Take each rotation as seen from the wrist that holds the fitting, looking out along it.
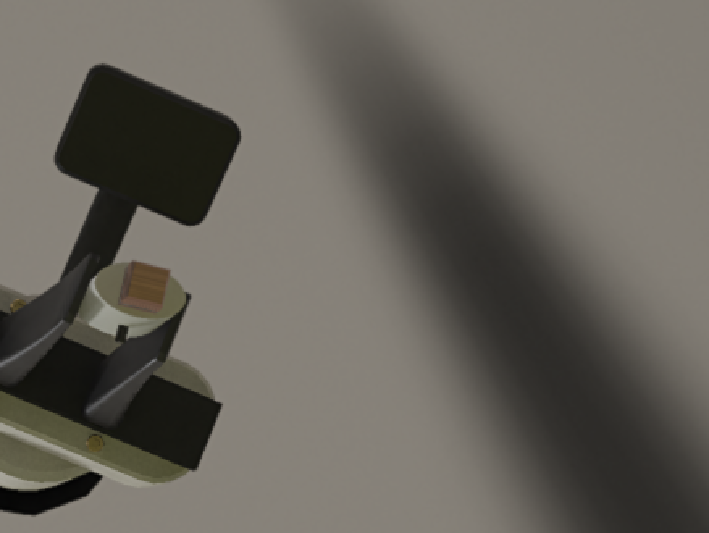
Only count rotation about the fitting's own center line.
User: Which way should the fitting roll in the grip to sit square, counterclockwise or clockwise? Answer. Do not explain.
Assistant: Counterclockwise
